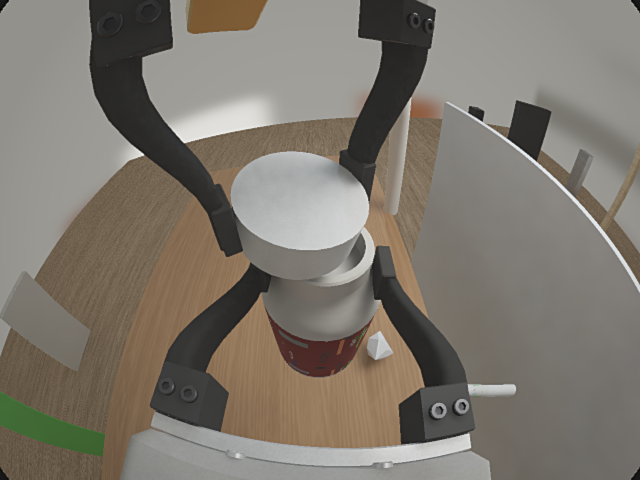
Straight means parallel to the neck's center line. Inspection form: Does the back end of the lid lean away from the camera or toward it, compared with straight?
The back end leans 9° toward the camera.
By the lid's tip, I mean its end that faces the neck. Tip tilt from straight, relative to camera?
9° away from the camera.
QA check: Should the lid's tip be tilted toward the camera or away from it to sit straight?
The tip should be tilted 9° toward the camera.
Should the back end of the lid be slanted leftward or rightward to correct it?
It should be slanted leftward.
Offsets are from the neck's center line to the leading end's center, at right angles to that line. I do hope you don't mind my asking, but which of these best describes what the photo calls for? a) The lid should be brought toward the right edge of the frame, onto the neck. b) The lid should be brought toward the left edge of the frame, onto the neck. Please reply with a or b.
a
